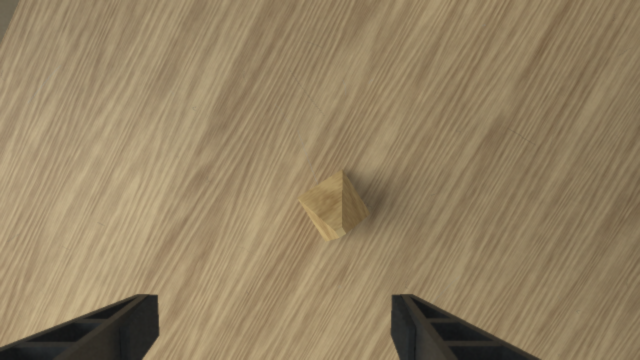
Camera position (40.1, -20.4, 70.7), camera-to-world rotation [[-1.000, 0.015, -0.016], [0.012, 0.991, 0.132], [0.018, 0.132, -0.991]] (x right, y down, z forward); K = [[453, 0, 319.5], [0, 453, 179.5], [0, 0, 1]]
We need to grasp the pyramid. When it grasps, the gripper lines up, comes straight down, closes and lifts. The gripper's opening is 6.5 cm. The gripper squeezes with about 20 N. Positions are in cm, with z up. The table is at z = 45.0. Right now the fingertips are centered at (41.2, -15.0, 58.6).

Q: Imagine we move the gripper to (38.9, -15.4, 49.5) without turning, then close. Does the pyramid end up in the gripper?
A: Yes

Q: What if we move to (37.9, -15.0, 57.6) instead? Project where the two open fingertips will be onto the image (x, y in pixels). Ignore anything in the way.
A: (278, 299) and (492, 299)

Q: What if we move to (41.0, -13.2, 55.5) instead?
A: (197, 325) and (381, 325)

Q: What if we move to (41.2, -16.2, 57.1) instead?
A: (173, 254) and (382, 254)

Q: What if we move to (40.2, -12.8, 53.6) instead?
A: (228, 312) and (393, 312)

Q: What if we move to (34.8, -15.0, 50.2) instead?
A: (356, 235) and (495, 235)
